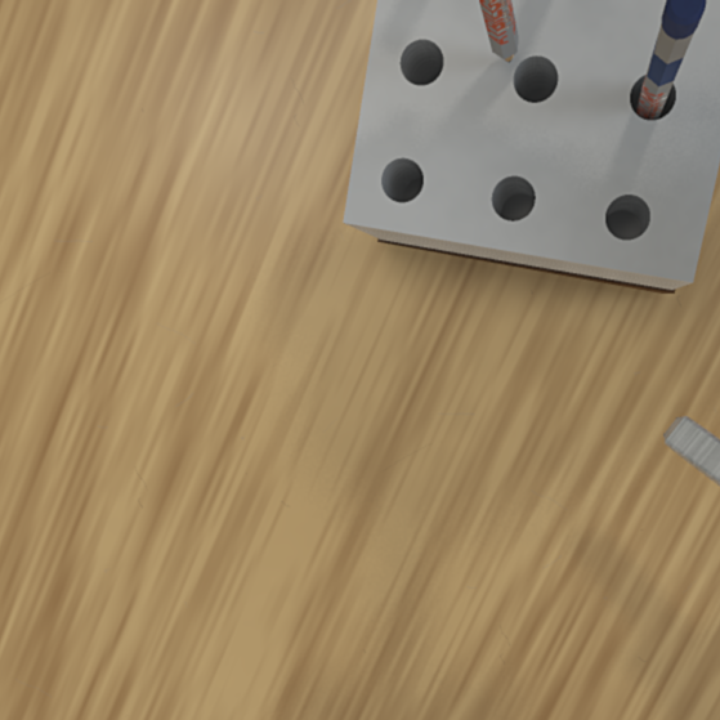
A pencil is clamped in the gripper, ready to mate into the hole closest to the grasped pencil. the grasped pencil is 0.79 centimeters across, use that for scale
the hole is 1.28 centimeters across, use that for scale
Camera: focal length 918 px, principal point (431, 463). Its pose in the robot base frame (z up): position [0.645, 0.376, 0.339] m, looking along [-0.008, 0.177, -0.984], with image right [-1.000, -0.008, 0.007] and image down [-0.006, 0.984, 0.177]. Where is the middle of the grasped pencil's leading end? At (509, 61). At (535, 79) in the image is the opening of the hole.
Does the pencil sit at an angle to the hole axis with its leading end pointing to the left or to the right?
Right
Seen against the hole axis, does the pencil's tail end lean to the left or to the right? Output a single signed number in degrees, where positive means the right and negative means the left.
-2
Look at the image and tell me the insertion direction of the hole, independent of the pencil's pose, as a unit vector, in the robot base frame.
[-0.16, 0.03, -0.99]
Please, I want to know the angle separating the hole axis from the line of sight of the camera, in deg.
14°
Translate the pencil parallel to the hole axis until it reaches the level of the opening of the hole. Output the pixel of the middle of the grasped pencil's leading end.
(509, 62)
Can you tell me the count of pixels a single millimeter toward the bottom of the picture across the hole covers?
3.7
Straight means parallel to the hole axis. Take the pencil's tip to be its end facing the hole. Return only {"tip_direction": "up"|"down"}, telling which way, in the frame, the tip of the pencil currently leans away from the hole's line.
{"tip_direction": "down"}
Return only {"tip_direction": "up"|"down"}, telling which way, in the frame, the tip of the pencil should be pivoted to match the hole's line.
{"tip_direction": "up"}
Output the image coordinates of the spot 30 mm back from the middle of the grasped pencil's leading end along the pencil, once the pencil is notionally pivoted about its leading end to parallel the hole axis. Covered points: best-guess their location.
(501, 27)
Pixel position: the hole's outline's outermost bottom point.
(535, 102)
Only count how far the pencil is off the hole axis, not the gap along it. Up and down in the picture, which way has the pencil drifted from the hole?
Up
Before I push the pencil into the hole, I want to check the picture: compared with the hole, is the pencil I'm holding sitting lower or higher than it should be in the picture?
higher
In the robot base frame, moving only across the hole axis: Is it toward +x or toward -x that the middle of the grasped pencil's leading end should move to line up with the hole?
-x
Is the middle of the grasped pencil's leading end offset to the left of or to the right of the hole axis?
Left
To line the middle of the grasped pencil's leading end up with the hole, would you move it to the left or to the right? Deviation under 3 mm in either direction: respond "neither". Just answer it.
Right
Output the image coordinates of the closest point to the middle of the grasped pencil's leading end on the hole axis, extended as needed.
(535, 78)
